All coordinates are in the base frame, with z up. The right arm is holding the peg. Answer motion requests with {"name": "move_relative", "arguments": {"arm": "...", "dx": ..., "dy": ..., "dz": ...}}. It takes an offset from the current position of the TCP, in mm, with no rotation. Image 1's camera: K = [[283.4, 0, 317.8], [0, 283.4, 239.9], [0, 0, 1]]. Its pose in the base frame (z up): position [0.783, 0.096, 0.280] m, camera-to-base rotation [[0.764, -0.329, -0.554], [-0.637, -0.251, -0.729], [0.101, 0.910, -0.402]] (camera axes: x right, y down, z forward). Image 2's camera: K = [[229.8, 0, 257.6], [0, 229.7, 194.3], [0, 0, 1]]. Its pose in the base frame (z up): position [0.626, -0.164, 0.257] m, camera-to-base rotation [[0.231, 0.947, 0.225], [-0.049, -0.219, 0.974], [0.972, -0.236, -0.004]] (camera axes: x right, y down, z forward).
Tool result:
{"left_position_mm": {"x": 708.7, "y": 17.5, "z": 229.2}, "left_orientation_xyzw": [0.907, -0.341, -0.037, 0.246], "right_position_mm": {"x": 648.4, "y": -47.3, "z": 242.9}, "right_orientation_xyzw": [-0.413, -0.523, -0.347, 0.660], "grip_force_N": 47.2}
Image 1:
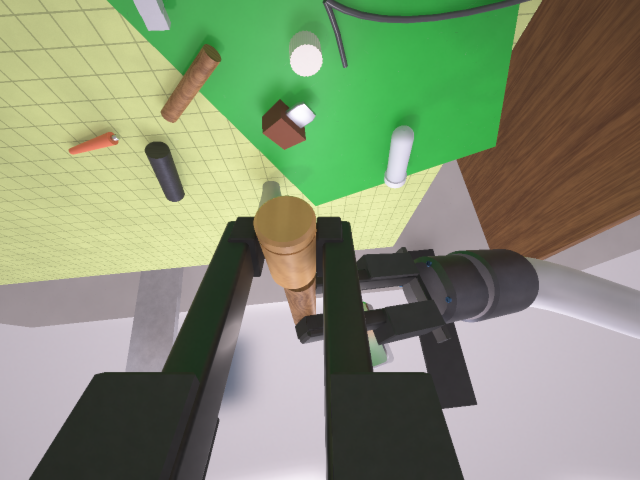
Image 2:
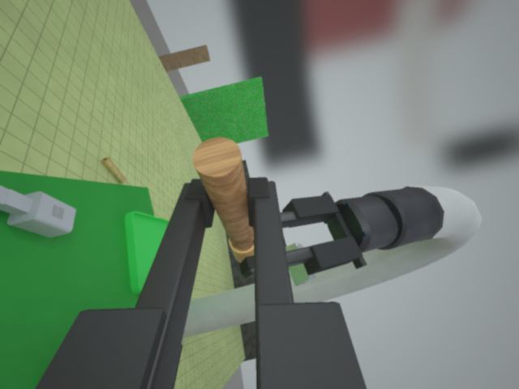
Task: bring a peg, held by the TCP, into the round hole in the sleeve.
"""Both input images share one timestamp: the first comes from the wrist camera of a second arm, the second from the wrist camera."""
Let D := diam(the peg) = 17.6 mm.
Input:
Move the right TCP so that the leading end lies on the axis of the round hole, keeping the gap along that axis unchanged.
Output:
{"name": "move_relative", "arguments": {"arm": "right", "dx": -1.2, "dy": 1.1, "dz": 0.3}}
